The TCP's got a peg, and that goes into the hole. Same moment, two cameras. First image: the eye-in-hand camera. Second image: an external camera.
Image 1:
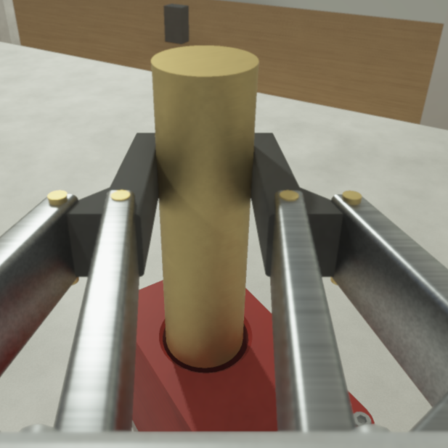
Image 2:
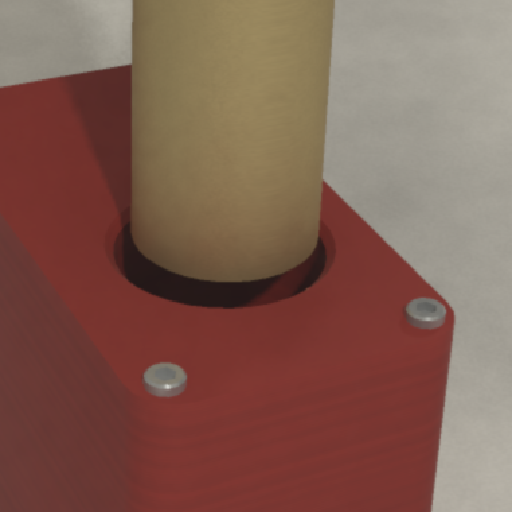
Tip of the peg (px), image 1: [204, 335]
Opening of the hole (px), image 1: [205, 333]
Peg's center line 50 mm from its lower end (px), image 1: [204, 234]
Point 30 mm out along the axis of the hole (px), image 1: [205, 276]
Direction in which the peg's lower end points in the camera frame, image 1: [0.00, 0.87, 0.49]
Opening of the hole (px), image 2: [220, 243]
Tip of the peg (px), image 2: [224, 230]
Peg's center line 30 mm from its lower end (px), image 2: [231, 63]
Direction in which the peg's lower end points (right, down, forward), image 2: [-0.05, 0.83, 0.55]
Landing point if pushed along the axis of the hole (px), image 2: [224, 237]
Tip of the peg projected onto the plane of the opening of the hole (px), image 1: [204, 337]
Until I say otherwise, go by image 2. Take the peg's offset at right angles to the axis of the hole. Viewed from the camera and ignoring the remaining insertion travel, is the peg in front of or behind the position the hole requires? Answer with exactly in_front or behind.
behind
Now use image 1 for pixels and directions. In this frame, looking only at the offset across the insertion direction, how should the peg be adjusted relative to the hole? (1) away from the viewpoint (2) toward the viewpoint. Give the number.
1
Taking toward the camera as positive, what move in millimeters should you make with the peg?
-2.0 mm
